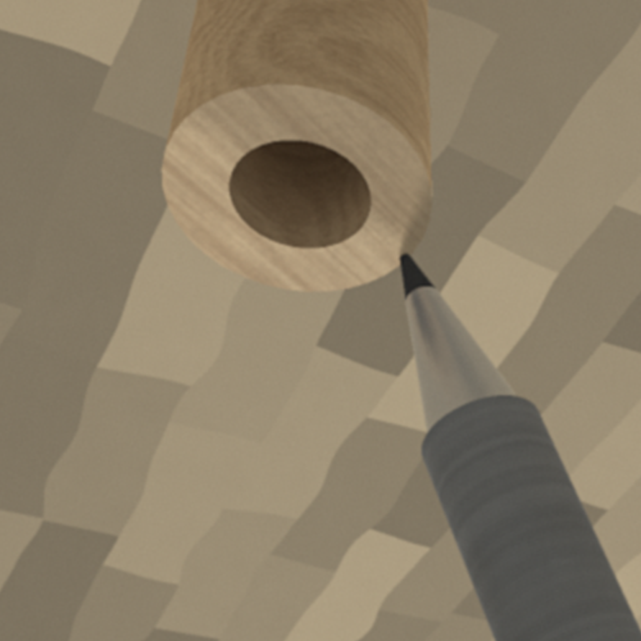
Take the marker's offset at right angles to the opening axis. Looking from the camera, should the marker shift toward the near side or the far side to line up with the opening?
Near side
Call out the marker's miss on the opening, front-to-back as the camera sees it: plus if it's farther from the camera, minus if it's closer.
+7 mm
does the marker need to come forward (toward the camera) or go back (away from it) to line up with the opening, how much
forward, 7 mm
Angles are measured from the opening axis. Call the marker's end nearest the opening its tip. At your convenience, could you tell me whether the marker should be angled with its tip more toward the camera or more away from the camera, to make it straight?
Away
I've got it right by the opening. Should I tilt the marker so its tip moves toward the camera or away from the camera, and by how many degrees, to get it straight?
Tip away from the camera, 3.5°
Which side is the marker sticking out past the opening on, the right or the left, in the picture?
right
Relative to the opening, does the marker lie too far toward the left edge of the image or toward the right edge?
It lies too far toward the right edge.
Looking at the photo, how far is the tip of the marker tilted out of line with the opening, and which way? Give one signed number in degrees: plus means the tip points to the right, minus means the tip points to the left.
-17.3°
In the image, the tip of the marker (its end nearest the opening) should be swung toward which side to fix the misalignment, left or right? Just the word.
right
